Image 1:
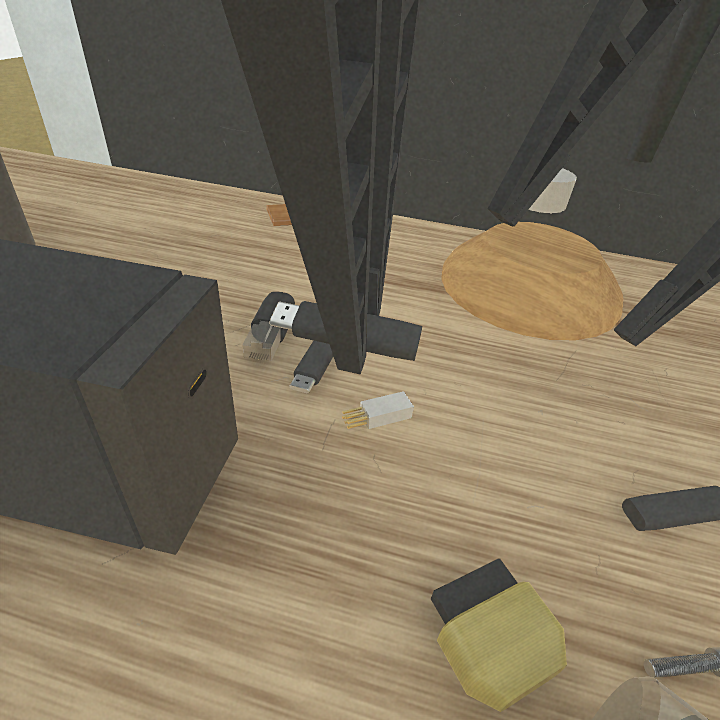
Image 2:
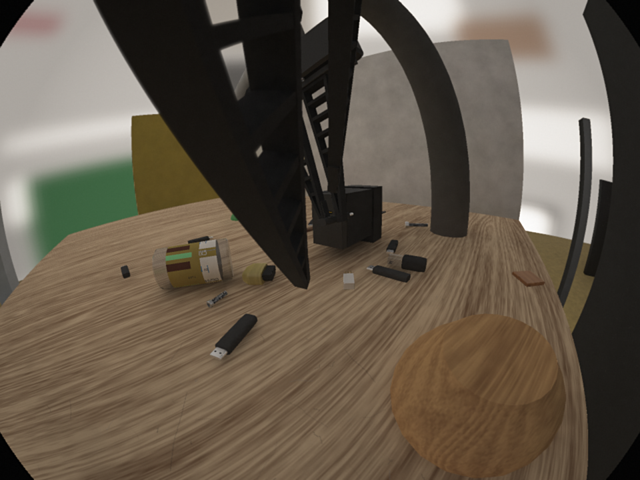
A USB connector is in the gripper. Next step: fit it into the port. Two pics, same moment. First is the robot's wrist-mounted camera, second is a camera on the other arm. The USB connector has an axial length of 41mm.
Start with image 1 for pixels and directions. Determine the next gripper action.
Tilt the USB connector's rear end 2° away from the viewer, pivoting on its tip. Twist it 17° clockwise, as seen from its rear end. Move the USB connector 21 mm toward the bottom of the picture and 22 mm toward the viewer. Then slide it straight in.
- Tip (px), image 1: (274, 313)
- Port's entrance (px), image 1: (198, 382)
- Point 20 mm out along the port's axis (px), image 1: (278, 398)
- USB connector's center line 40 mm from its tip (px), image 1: (413, 342)
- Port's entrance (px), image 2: (328, 212)
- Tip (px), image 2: (349, 214)
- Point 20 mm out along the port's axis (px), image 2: (316, 215)
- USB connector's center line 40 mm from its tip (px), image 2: (322, 222)
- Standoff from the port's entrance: 8 mm
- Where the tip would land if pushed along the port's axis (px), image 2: (354, 213)
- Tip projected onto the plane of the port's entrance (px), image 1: (246, 308)
